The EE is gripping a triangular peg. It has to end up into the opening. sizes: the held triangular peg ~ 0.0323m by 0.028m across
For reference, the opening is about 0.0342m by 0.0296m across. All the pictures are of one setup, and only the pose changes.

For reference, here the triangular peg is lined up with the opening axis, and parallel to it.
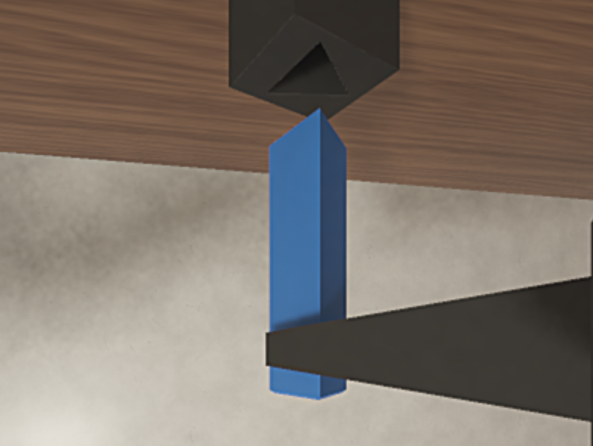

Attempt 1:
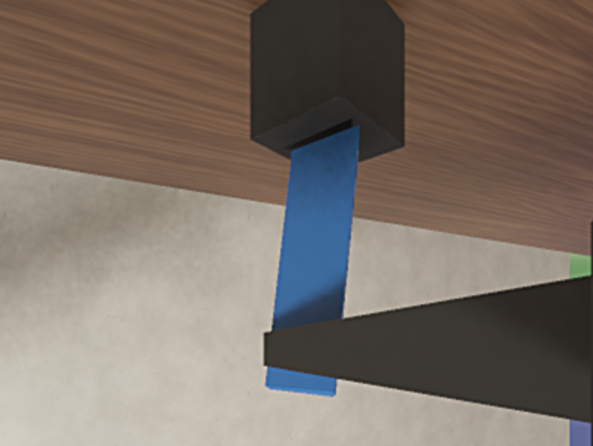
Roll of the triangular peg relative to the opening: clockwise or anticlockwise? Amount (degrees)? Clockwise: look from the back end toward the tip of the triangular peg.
clockwise, 2.2°
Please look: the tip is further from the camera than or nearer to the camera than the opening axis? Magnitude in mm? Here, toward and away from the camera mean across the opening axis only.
nearer, 1.2 mm
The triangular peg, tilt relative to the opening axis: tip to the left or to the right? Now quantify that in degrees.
right, 5.4°
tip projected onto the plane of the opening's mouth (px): (335, 141)

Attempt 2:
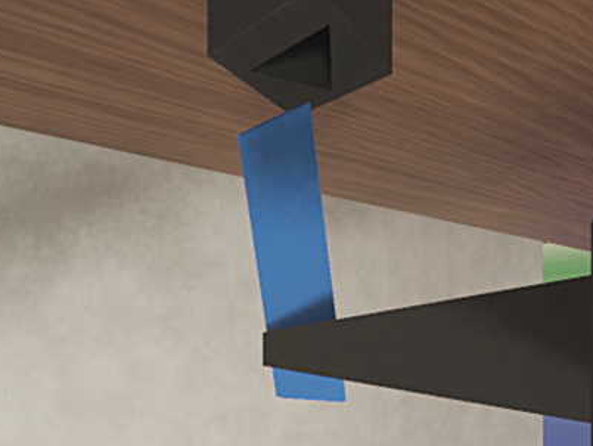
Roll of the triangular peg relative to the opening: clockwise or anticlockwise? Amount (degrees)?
clockwise, 0.9°
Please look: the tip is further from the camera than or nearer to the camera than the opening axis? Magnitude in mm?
further, 5.3 mm
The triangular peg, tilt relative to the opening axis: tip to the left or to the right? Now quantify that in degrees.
left, 7.8°
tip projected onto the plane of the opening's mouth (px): (286, 76)

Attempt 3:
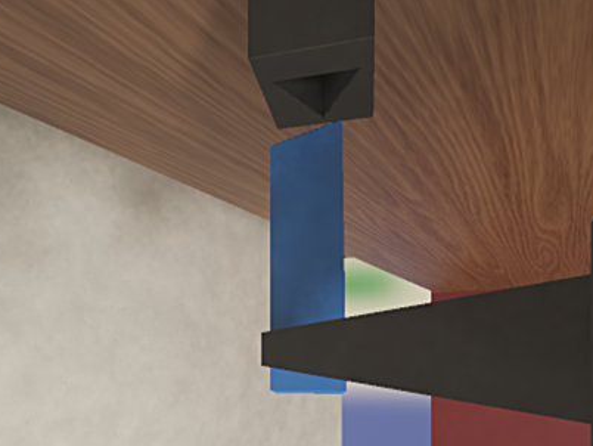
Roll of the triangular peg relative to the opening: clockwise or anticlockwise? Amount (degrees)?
anticlockwise, 19.4°
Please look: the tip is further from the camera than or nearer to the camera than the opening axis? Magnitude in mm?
further, 3.7 mm
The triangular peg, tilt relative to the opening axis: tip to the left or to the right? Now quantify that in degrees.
left, 0.5°
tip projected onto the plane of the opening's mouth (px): (314, 97)

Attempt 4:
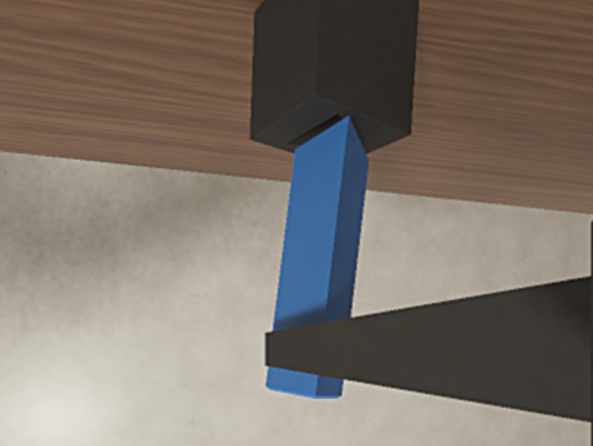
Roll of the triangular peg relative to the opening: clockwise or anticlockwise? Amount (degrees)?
0.0°
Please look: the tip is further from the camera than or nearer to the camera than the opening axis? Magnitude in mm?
nearer, 5.1 mm
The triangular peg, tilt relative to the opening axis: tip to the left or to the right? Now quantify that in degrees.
right, 4.0°
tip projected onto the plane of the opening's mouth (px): (338, 132)

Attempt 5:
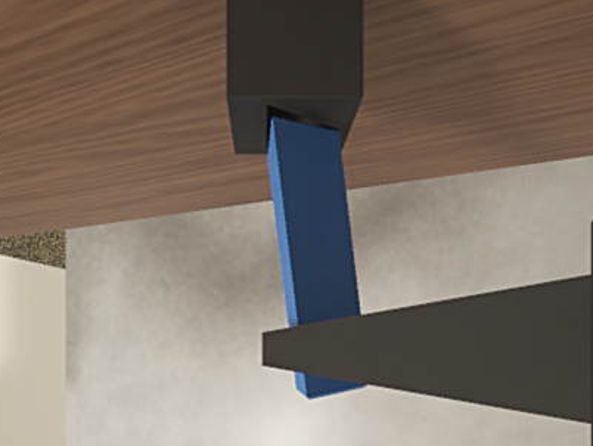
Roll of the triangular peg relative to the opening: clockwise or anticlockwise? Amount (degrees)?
clockwise, 2.4°
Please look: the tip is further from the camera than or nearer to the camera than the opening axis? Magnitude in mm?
nearer, 8.4 mm
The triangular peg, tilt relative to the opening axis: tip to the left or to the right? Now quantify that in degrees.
left, 7.0°
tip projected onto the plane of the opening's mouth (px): (292, 118)
